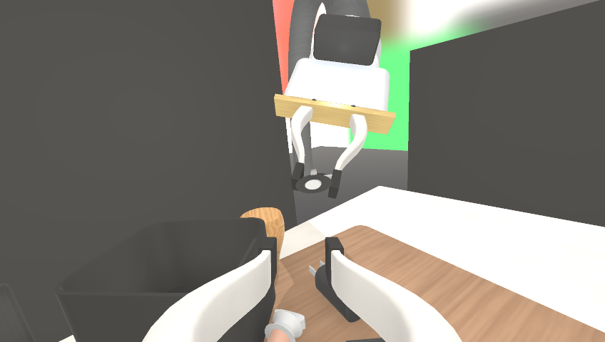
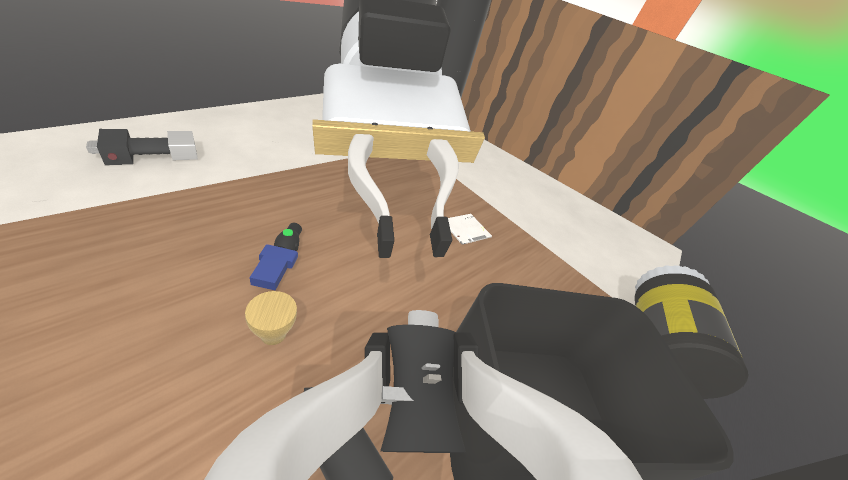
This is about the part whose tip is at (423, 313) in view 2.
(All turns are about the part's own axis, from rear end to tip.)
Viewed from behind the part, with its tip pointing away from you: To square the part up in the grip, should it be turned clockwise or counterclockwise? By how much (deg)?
18.9° counterclockwise
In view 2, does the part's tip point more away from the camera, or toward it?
away
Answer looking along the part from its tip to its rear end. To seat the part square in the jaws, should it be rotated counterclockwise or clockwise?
clockwise
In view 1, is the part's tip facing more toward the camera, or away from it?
toward
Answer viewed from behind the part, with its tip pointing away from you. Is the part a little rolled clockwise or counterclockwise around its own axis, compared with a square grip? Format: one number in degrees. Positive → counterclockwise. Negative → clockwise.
-18.9
